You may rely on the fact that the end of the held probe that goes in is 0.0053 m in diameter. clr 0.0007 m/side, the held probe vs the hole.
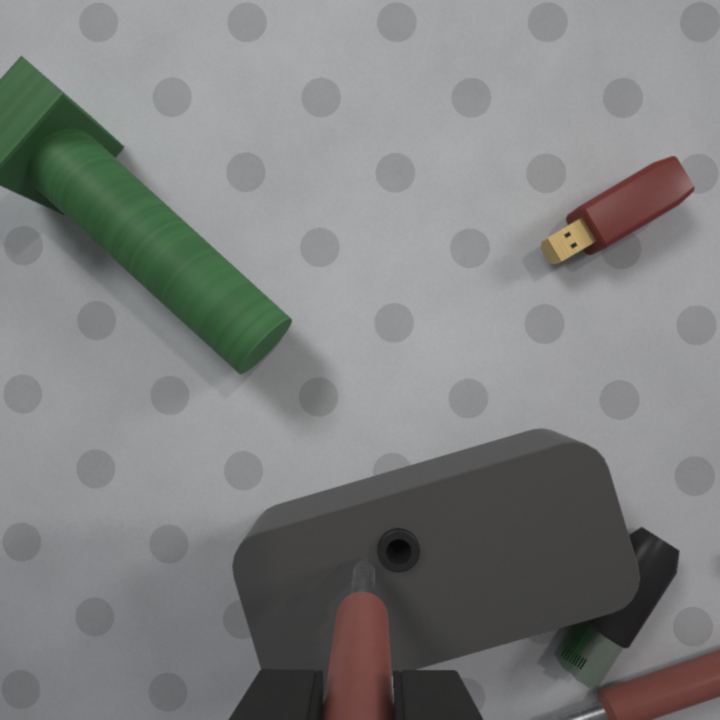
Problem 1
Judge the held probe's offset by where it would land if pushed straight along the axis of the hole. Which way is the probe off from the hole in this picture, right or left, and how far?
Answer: Left, 9 mm

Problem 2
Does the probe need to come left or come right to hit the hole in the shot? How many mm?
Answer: Right, 9 mm
